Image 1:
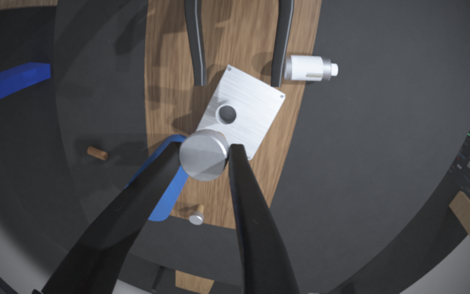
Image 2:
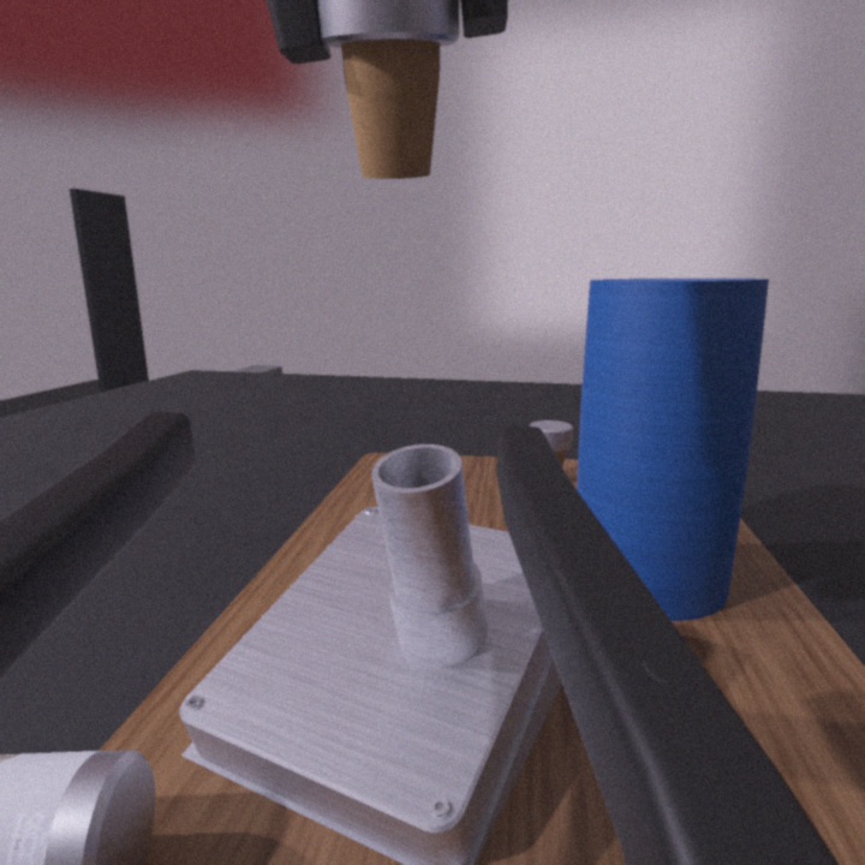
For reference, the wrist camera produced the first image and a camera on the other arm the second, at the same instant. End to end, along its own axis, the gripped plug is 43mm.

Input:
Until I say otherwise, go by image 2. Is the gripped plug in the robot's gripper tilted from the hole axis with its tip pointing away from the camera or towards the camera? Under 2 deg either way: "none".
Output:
none
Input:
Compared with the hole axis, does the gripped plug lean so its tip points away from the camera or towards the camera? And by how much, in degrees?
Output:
Away, 1.1 deg
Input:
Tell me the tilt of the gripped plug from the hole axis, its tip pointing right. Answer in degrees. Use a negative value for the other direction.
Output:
-6.2
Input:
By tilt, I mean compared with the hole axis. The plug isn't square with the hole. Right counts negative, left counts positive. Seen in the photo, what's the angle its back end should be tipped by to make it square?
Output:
6.2°
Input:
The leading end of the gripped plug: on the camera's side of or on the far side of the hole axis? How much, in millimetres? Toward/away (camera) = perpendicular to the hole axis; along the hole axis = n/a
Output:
Far side, 11.3 mm
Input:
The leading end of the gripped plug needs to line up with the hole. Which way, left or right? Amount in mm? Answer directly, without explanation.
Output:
Left, 6.2 mm
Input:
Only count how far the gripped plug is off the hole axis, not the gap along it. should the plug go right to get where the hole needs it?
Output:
no
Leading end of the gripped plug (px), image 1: [216, 141]
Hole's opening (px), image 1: [226, 115]
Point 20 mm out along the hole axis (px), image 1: [225, 117]
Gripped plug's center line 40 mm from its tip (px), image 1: [202, 157]
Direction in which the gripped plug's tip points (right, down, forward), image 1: [0.12, -0.26, 0.96]
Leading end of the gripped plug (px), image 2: [396, 175]
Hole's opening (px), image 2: [416, 466]
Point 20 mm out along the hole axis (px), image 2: [406, 404]
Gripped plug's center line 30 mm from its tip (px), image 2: [390, 29]
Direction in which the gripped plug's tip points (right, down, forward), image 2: [0.02, 0.88, 0.48]
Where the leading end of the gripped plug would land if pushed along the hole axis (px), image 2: [434, 445]
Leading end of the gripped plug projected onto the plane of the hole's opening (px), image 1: [222, 125]
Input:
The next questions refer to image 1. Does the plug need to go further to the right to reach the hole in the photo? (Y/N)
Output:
Y
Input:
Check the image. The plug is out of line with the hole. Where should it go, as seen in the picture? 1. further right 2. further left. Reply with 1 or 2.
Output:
1
